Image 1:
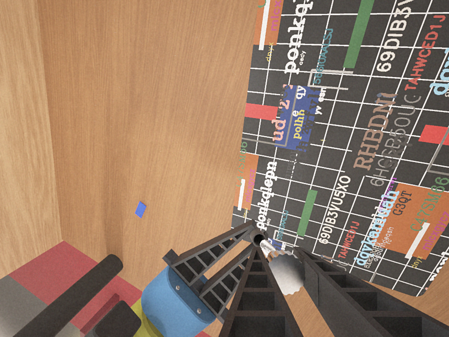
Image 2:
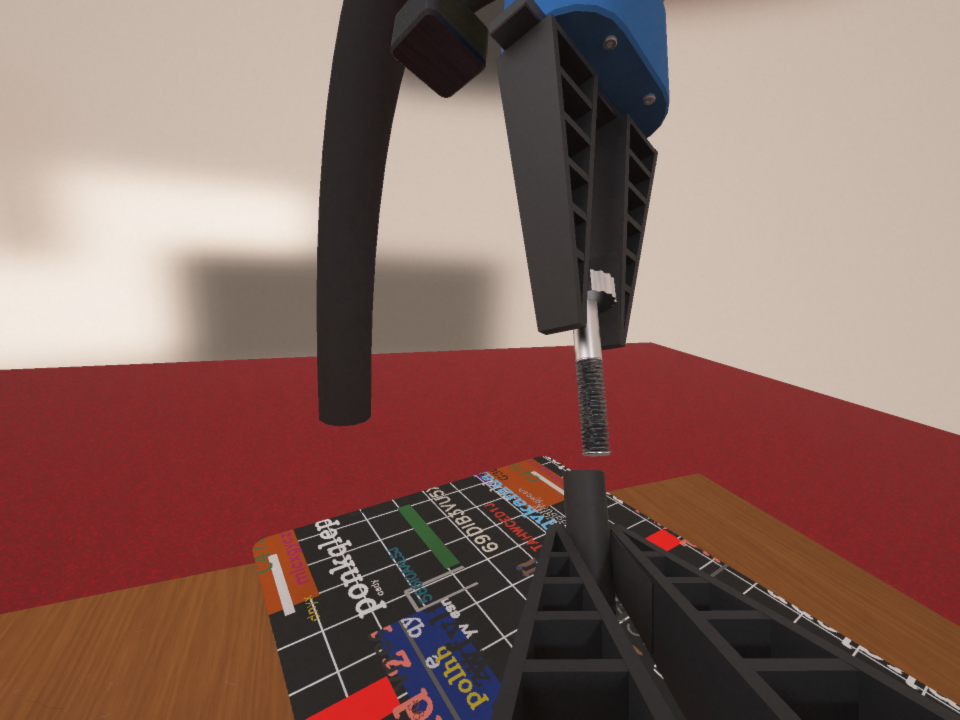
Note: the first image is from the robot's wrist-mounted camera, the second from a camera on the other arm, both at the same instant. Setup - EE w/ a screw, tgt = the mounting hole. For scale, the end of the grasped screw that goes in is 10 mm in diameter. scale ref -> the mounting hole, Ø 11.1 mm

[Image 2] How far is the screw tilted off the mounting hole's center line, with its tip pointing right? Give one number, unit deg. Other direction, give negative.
0

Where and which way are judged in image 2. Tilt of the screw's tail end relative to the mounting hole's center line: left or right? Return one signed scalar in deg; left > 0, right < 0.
0

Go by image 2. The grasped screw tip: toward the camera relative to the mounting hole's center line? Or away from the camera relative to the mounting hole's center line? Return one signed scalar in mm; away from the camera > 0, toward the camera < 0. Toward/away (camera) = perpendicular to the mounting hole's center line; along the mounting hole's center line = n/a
2.2

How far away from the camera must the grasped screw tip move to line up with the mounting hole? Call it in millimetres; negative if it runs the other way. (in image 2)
-2.2

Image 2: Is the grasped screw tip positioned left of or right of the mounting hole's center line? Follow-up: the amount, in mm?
right, 4.8 mm

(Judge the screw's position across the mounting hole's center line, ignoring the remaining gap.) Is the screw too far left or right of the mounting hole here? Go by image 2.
right
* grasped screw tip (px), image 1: x=265, y=245
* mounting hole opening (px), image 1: x=259, y=240
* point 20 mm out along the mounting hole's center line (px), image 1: x=263, y=245
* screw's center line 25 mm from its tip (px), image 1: x=271, y=253
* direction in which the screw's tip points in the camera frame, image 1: [0.01, 0.10, 0.99]
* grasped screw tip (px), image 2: x=596, y=454
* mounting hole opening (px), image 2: x=583, y=471
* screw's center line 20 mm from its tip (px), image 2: x=591, y=398
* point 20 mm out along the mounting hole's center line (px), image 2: x=579, y=412
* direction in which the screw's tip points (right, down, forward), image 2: [0.00, 0.95, -0.31]
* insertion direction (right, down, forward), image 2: [0.00, 0.95, -0.31]
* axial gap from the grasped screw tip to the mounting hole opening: 5.4 mm
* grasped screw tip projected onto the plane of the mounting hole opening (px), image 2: x=597, y=471
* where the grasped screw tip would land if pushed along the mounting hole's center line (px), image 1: x=264, y=243

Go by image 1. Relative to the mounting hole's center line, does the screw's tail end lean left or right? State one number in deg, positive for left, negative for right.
0

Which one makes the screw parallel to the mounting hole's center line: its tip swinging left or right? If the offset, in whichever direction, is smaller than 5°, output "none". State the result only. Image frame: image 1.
none
